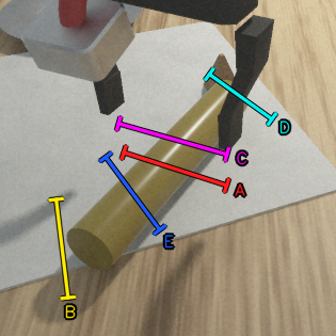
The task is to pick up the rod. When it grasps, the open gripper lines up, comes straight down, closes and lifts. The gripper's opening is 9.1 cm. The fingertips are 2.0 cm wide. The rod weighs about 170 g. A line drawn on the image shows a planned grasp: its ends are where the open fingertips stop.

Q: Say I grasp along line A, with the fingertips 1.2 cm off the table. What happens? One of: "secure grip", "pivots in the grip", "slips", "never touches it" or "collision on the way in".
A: secure grip
